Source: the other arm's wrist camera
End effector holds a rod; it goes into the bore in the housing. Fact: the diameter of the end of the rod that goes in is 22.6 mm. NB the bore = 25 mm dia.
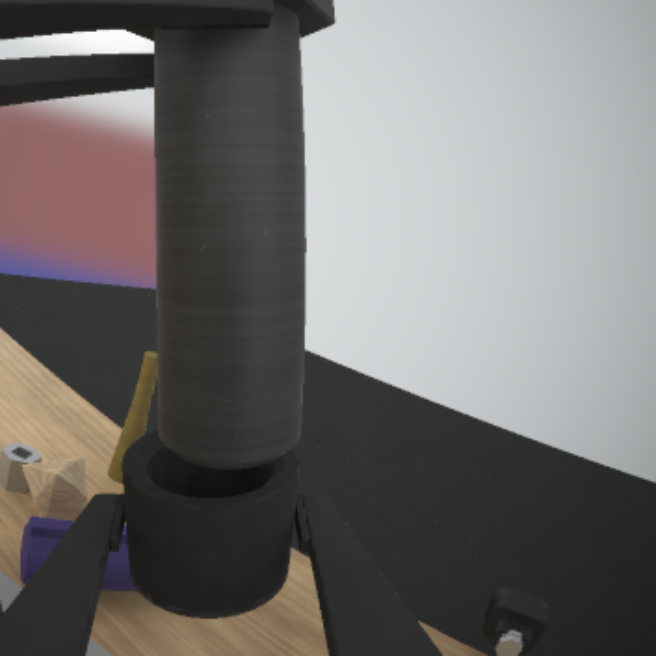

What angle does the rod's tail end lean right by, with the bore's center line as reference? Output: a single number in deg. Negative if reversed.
0.0
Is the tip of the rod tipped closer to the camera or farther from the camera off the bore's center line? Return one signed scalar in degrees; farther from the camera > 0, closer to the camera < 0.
-4.0
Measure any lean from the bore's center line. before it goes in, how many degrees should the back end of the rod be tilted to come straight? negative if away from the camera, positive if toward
+4.0°
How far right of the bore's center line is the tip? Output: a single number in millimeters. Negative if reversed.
3
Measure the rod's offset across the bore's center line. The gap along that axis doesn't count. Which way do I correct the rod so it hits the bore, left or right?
left
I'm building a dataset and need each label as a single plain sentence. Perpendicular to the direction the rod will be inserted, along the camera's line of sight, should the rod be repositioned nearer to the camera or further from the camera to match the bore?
It should be repositioned further from the camera.
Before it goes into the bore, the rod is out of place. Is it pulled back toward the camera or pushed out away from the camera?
Pulled back
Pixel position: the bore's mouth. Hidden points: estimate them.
(210, 457)
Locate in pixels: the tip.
(229, 443)
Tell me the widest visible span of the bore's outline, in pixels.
128 px
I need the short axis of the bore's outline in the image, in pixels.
62 px
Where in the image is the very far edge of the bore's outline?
(211, 429)
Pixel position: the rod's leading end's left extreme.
(172, 442)
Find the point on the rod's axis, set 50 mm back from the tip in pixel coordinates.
(229, 125)
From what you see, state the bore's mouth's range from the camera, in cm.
10.9 cm
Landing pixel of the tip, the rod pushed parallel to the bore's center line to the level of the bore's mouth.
(228, 502)
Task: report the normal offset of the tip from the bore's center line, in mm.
16 mm
